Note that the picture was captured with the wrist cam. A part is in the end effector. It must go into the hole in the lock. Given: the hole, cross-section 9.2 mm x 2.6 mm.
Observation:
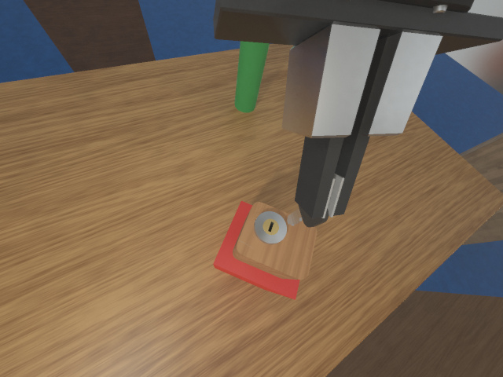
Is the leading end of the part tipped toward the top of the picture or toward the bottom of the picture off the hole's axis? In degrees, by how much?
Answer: Down, 1°
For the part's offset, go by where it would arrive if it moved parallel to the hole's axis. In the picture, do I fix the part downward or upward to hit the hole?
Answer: Fix it upward in the picture.
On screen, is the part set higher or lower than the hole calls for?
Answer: lower
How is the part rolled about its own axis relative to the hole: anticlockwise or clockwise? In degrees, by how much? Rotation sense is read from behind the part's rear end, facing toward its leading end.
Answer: Anticlockwise, 31°
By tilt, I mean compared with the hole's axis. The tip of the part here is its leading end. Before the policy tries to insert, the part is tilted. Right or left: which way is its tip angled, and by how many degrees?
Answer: Left, 5 degrees
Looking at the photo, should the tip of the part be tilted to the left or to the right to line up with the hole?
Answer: To the right.
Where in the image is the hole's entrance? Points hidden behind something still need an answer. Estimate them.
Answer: (270, 226)
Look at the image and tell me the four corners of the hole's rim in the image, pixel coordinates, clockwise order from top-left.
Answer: (271, 221), (273, 222), (270, 232), (268, 231)
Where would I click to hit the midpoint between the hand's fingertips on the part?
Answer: (317, 208)
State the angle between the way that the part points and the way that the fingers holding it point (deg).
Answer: 39°
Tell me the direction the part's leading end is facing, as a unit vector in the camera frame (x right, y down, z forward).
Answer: [-0.22, 0.40, 0.89]
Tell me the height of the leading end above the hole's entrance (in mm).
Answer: 25.3 mm
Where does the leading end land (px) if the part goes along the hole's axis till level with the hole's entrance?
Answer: (277, 230)
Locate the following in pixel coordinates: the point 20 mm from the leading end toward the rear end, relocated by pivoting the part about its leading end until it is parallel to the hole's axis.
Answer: (300, 213)
